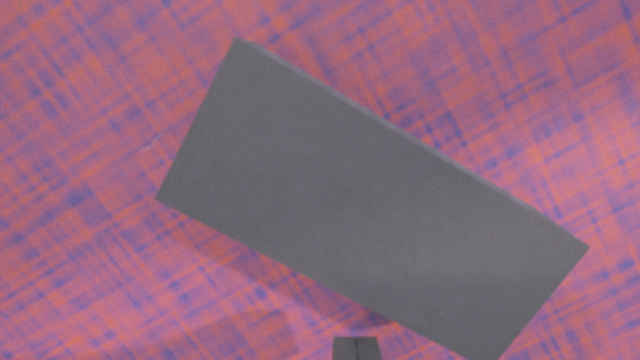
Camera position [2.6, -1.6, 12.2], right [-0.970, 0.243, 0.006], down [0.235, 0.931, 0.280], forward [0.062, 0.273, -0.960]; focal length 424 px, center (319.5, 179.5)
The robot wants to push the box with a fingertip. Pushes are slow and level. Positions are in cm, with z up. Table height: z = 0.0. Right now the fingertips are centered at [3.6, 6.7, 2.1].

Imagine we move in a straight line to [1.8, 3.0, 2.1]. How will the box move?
It slides, and turns counterclockwise by about 20° (seen from above).

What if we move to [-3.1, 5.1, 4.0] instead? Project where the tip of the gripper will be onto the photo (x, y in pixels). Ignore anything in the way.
[638, 296]

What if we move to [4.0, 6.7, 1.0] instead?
[337, 338]

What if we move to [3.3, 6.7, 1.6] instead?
[360, 345]

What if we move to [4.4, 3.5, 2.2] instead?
[296, 269]
